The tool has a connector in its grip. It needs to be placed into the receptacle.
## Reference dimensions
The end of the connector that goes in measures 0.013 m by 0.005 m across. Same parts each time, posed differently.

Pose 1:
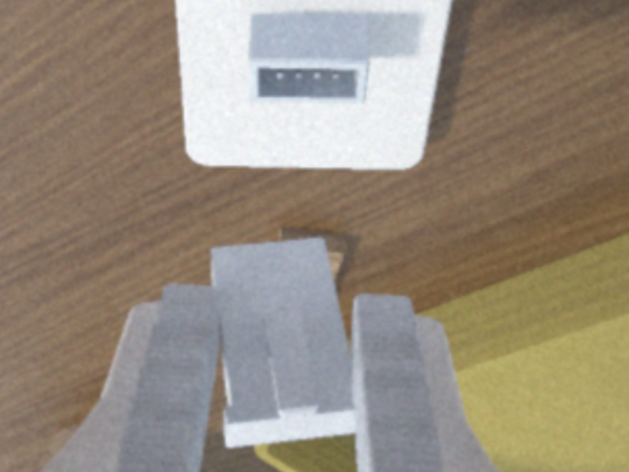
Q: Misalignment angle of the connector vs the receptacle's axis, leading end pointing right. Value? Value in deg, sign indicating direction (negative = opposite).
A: -9
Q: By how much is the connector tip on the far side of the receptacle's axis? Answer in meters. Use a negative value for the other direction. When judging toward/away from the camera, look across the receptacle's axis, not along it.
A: 0.002
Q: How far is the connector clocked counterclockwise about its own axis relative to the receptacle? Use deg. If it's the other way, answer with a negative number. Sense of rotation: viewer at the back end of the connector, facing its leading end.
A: -1
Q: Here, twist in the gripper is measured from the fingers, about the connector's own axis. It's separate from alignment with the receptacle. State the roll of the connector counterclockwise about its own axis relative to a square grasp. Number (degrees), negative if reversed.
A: -2
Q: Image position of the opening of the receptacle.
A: [307, 83]
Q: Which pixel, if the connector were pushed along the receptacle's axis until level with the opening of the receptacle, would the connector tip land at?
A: [269, 91]

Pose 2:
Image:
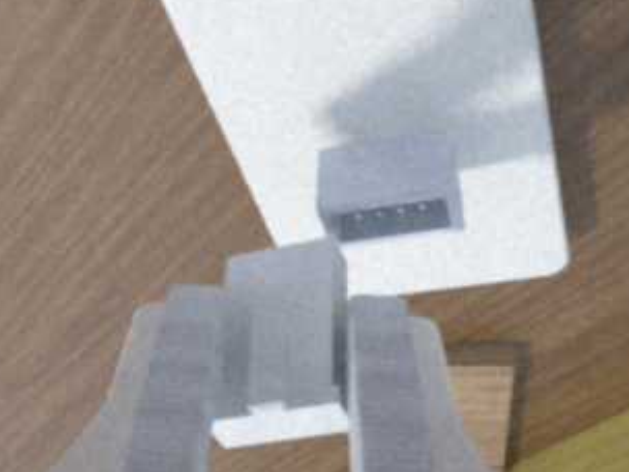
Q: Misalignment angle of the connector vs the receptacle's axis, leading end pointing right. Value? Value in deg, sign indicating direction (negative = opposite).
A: 0
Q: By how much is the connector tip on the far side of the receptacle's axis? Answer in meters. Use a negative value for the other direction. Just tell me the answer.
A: 0.003
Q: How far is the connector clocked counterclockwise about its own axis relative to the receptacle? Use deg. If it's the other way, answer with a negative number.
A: 5
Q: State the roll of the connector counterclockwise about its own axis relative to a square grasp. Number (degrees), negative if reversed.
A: 23
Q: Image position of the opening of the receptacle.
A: [390, 221]
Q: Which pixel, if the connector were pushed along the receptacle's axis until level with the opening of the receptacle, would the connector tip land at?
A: [288, 236]

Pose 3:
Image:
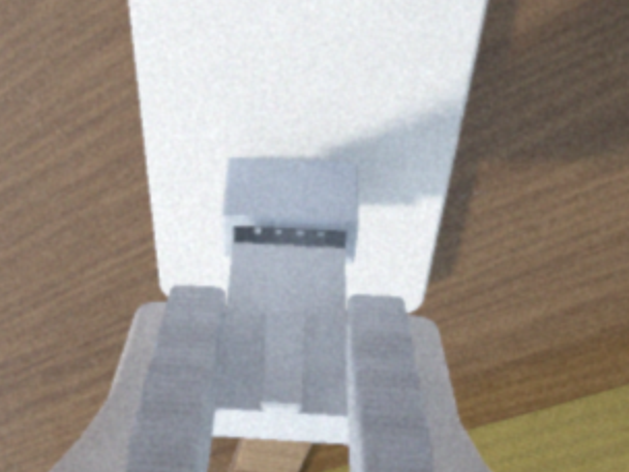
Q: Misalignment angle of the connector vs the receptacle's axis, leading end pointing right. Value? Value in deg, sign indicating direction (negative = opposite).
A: 0
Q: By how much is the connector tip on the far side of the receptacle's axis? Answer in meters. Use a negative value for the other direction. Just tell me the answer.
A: 0.000
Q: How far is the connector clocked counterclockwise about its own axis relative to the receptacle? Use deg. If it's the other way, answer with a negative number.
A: 0
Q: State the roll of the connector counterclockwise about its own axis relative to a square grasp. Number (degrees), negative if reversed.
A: 0
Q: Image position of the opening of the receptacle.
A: [289, 242]
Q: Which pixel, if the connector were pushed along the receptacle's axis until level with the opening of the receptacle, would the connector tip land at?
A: [289, 242]

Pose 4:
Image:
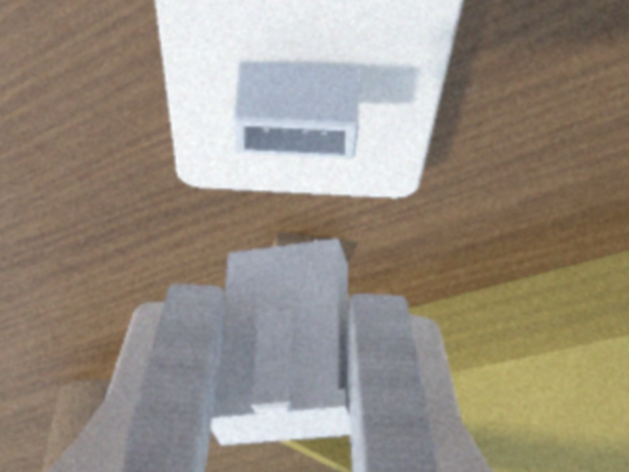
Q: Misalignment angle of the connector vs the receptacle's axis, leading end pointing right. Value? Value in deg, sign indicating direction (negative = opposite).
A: 0
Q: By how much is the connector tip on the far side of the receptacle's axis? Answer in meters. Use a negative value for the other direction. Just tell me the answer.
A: -0.002
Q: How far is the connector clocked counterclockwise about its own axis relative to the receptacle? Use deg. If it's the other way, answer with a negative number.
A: 16
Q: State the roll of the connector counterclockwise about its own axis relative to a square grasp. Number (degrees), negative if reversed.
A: 16
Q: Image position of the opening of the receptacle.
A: [294, 140]
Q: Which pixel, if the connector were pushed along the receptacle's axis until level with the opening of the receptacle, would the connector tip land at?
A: [294, 129]

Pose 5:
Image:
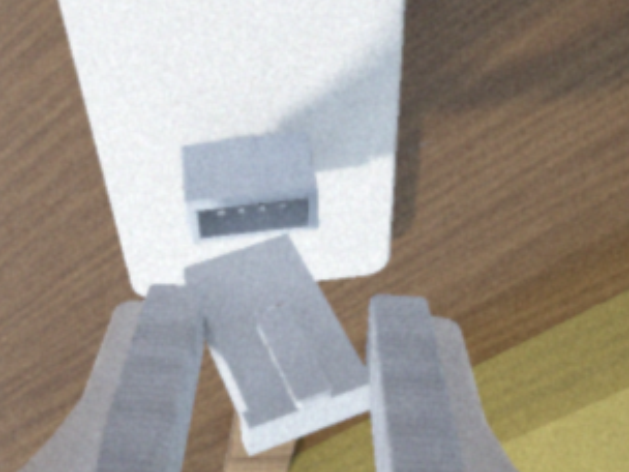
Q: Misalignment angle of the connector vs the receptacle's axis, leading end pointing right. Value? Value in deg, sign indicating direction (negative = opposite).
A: -17
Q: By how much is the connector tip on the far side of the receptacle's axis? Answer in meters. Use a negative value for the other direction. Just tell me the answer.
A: 0.000
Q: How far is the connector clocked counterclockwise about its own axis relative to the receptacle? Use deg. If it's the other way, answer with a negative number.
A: -4
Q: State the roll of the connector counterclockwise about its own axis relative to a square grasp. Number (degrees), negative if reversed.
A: 0
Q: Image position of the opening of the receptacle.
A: [253, 218]
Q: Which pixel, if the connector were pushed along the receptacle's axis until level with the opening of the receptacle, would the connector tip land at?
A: [231, 223]

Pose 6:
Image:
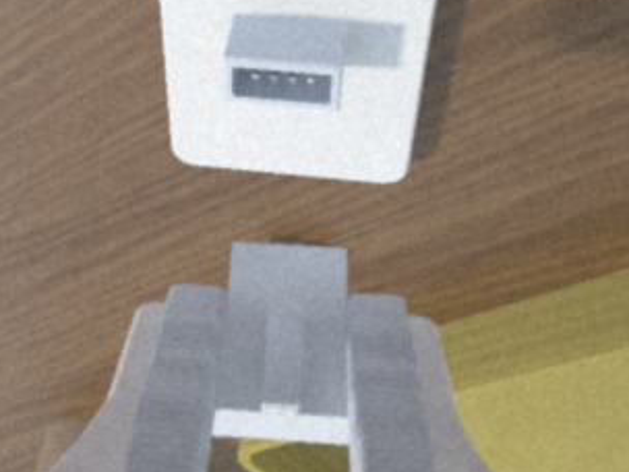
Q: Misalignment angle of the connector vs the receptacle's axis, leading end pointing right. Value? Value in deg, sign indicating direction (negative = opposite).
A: -4
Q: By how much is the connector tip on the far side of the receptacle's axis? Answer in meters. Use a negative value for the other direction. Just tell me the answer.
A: 0.002
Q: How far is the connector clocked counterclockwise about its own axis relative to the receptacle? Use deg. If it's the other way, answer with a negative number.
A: 0
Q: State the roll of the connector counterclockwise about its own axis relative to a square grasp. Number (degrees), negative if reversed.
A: 0
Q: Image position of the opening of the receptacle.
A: [281, 86]
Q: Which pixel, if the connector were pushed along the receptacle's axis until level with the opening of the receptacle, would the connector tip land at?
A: [309, 102]

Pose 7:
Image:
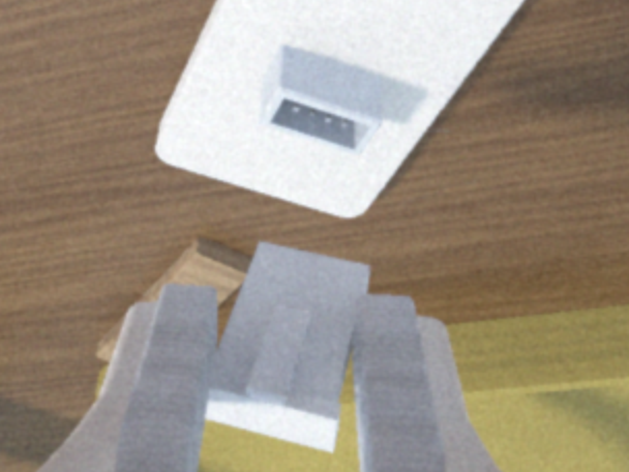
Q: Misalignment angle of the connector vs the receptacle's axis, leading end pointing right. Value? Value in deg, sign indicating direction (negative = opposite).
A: 12
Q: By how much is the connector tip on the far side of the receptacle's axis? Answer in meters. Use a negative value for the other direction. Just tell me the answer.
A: -0.006
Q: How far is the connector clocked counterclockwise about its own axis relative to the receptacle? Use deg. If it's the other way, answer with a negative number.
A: 21
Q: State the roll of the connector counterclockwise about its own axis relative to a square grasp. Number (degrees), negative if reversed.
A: -1
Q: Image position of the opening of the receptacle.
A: [320, 124]
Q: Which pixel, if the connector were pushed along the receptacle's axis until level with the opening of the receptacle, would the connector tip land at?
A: [317, 94]

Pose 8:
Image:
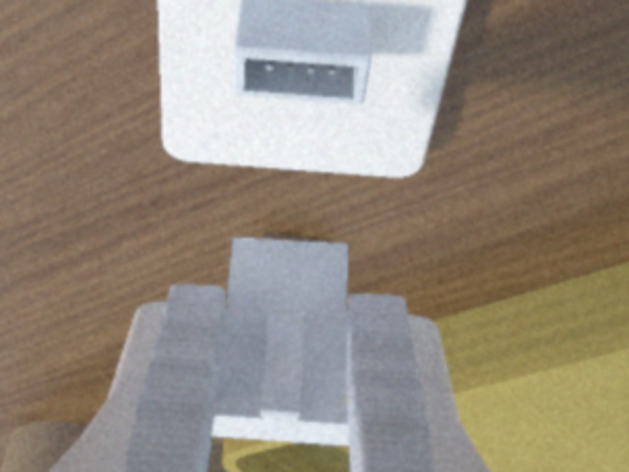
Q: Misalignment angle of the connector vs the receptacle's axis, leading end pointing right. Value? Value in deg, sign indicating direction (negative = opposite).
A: 0
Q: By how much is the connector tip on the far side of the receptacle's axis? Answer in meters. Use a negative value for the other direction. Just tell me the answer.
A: 0.012
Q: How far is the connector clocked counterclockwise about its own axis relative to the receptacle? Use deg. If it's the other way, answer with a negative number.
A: 3
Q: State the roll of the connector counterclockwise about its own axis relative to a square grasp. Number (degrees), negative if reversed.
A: 0
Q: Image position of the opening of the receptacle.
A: [300, 78]
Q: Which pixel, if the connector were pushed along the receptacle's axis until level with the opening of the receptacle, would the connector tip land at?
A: [294, 144]
